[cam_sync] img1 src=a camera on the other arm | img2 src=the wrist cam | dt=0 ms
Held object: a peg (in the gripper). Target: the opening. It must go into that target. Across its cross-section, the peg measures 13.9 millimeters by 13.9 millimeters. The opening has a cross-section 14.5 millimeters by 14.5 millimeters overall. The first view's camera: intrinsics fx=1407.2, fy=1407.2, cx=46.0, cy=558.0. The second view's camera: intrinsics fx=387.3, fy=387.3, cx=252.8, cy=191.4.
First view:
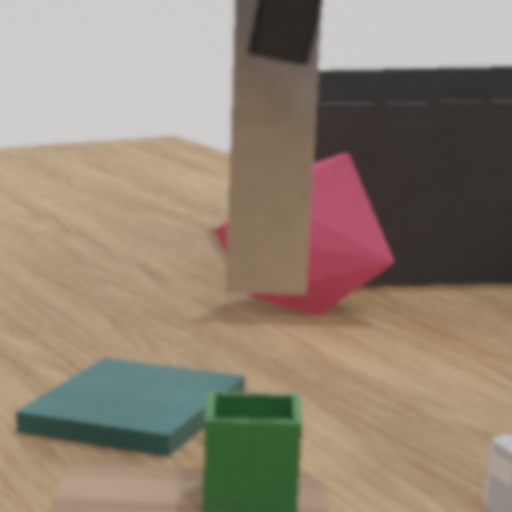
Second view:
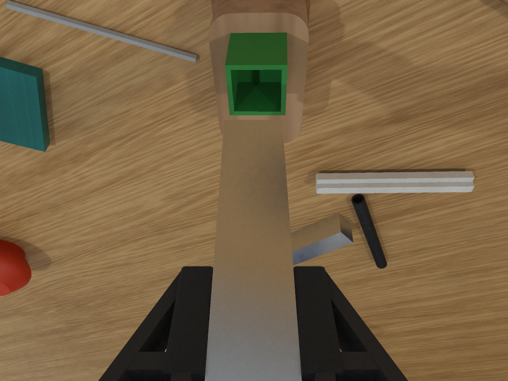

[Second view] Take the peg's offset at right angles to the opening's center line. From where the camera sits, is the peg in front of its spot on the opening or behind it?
in front

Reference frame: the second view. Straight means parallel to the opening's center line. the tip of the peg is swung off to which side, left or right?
left

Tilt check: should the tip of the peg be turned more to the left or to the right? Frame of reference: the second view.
right

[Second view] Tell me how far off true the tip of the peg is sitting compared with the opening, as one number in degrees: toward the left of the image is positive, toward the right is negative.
3°
